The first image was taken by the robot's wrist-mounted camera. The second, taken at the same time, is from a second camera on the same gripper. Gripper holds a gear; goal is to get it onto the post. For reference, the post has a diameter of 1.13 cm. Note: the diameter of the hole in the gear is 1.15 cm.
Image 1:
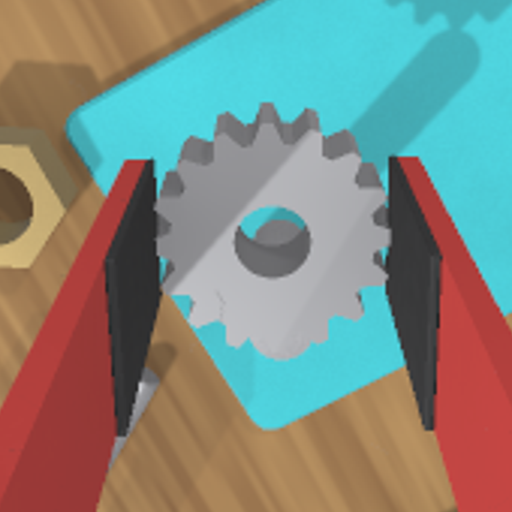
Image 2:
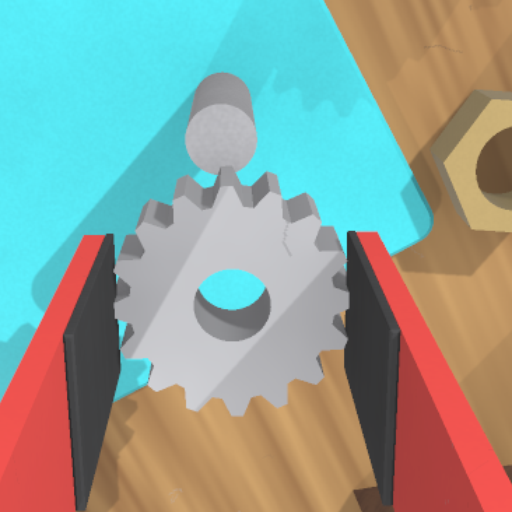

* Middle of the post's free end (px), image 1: [281, 330]
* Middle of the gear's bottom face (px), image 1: [272, 212]
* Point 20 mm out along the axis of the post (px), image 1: [283, 390]
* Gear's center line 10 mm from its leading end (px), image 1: [272, 234]
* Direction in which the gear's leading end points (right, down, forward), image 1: [-0.02, -0.31, 0.95]
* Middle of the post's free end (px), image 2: [221, 140]
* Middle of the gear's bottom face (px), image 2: [231, 276]
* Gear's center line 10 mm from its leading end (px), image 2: [232, 297]
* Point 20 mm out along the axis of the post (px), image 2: [220, 167]
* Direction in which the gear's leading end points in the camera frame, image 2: [-0.02, -0.31, 0.95]
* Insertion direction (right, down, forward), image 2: [-0.02, -0.31, 0.95]
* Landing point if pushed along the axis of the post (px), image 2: [231, 273]
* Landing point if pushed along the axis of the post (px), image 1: [272, 209]
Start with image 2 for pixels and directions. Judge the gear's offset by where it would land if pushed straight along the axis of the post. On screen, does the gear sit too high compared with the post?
No
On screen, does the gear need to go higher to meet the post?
Yes
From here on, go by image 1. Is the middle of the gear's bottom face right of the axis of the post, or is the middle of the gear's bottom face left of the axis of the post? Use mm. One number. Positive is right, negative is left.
-1
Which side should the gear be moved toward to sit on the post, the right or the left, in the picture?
right
